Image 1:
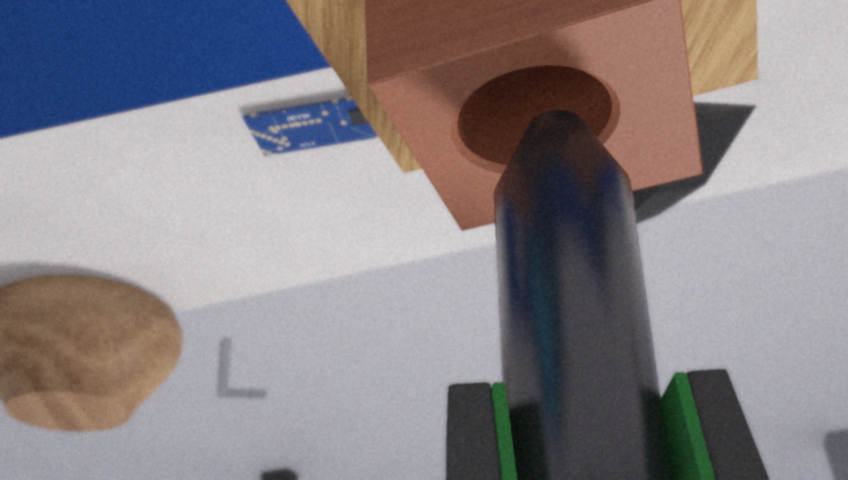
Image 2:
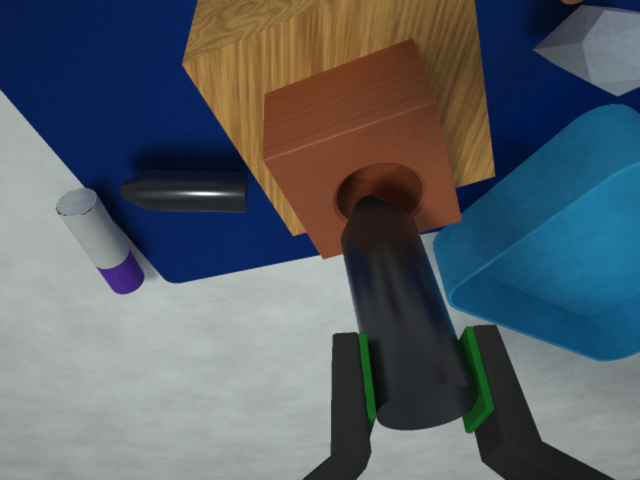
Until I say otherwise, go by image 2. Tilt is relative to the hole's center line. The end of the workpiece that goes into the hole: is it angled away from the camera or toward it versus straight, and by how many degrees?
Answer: Away from the camera, 2°

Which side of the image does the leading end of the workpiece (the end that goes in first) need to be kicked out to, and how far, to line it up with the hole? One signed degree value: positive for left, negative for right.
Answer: -4°

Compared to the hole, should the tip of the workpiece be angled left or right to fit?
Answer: Right.

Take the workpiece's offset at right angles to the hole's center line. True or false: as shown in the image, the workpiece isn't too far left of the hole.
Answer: False

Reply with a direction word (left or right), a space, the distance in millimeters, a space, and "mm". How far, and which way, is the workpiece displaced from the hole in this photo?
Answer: left 3 mm

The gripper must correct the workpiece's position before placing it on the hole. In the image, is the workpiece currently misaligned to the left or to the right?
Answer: To the left
